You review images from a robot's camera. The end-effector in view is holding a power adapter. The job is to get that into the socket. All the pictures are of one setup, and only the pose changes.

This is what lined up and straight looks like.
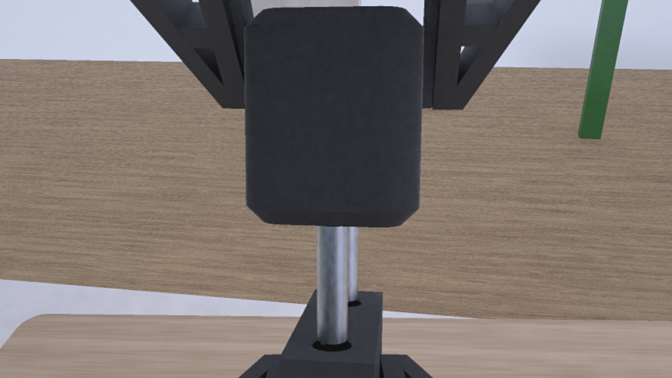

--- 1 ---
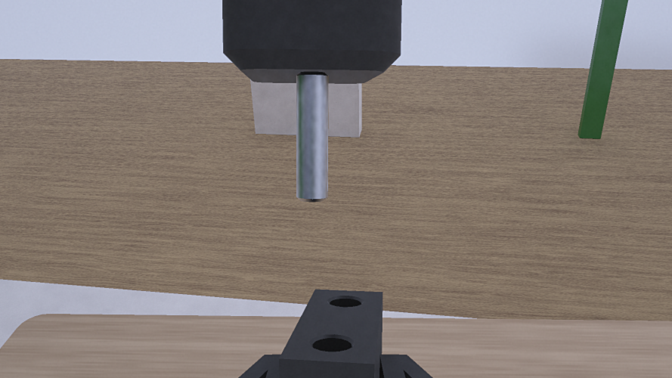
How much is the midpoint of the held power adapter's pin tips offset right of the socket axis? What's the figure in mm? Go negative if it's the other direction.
-4.7

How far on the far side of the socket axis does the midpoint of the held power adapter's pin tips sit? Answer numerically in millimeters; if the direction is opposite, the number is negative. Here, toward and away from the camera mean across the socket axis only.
0.9

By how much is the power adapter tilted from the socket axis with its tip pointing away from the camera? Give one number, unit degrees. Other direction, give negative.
0
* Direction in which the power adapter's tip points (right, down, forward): [-0.01, 0.99, 0.12]

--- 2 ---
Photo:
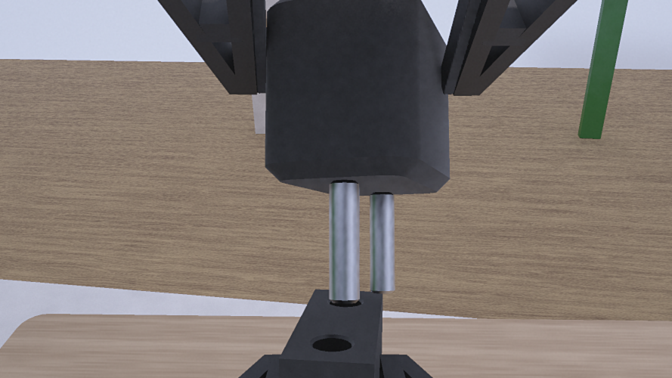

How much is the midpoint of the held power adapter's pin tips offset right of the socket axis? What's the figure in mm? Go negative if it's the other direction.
4.1

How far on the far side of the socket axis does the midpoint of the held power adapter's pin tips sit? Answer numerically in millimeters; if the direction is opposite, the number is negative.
0.5

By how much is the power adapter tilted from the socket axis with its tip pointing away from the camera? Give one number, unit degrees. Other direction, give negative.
-13
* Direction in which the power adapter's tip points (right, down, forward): [0.00, 0.99, -0.10]

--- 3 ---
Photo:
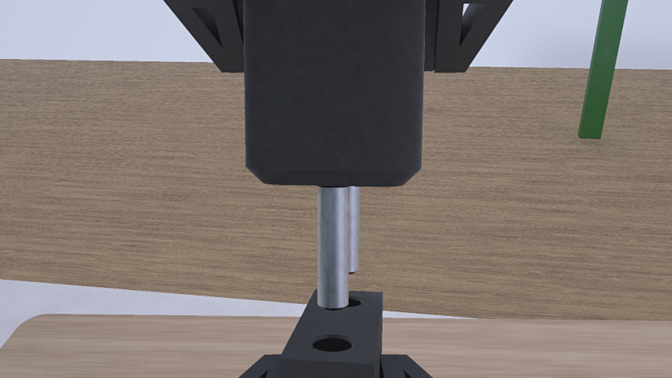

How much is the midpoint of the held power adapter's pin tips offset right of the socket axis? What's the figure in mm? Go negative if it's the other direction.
0.1

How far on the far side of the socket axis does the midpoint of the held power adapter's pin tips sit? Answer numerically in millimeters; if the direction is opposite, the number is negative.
-0.5

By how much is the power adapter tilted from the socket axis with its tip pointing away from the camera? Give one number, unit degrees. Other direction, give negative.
0
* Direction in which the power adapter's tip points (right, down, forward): [-0.01, 0.99, 0.12]

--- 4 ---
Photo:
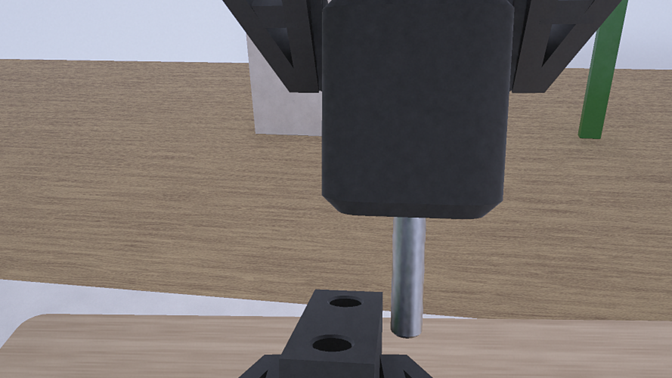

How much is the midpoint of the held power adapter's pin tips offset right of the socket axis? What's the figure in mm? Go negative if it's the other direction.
10.5

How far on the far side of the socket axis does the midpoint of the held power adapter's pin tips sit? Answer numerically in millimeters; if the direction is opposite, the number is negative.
-0.8

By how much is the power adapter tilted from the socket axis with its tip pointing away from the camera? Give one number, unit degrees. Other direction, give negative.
3
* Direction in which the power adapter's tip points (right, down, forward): [-0.01, 0.98, 0.17]

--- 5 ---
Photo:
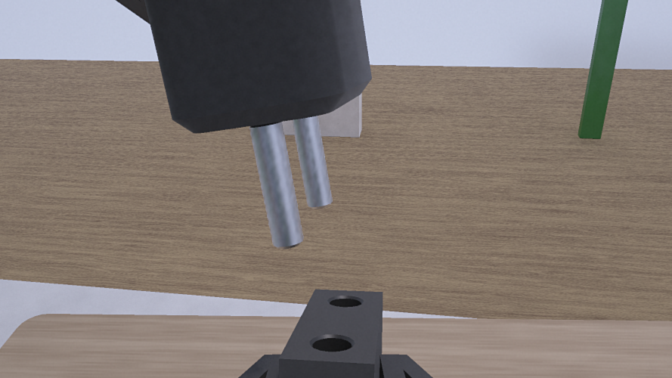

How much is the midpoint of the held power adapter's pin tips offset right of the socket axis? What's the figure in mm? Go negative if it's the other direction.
-5.3

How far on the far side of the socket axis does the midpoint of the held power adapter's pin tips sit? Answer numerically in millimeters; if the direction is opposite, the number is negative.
-0.1

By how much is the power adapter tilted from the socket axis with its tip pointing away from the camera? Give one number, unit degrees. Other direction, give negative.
6
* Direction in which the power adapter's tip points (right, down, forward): [0.16, 0.96, 0.23]

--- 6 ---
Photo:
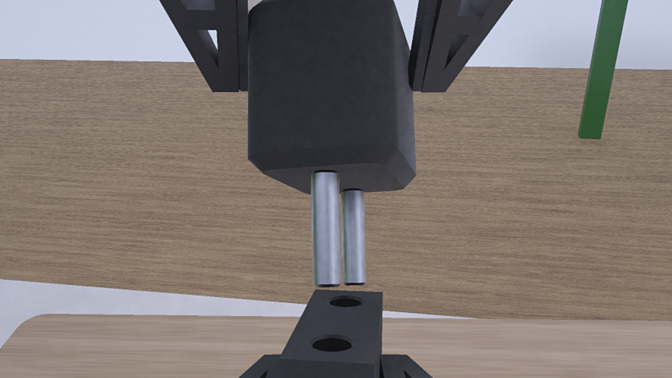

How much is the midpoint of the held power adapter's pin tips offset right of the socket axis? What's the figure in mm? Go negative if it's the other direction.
0.4

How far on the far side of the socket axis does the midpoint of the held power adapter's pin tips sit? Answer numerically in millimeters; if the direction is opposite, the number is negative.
4.0

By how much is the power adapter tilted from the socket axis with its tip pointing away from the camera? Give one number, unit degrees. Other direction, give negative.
-16
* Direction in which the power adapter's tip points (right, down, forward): [0.02, 0.99, -0.15]

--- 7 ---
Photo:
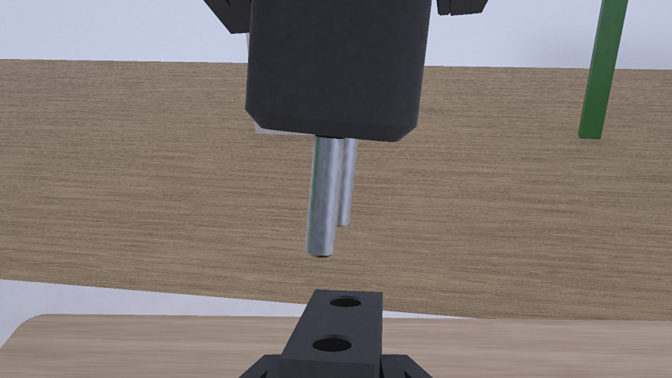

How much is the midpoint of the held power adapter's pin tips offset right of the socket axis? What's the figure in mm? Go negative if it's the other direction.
-1.7

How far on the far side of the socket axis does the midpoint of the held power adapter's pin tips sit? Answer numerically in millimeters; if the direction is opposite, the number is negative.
2.7

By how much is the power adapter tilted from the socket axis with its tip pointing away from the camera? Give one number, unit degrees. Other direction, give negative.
3
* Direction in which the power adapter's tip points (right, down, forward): [-0.09, 0.98, 0.18]
